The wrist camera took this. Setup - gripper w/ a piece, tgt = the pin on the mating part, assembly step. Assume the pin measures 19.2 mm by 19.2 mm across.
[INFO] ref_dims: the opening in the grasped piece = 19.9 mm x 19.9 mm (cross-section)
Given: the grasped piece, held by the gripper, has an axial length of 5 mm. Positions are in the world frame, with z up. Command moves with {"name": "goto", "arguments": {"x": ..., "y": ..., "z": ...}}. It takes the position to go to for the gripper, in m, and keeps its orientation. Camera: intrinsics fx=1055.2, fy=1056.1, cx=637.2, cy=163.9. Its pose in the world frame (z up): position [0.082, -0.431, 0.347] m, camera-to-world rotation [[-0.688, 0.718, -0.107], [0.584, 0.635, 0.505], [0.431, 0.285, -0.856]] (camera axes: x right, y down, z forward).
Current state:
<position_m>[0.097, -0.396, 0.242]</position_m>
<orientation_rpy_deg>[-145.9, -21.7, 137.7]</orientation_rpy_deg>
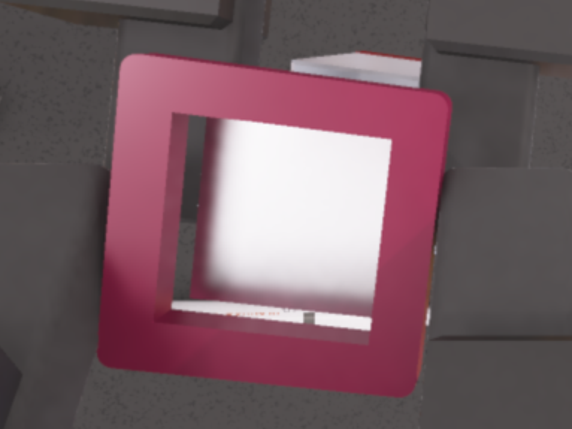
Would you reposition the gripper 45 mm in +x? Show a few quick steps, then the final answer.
Now at [0.097, -0.396, 0.242]
Move by [0.045, 0.000, 0.000]
x: 0.097 + 0.045 = 0.142
y: -0.396 + 0.000 = -0.396
z: 0.242 + 0.000 = 0.242
Answer: {"name": "goto", "arguments": {"x": 0.142, "y": -0.396, "z": 0.242}}
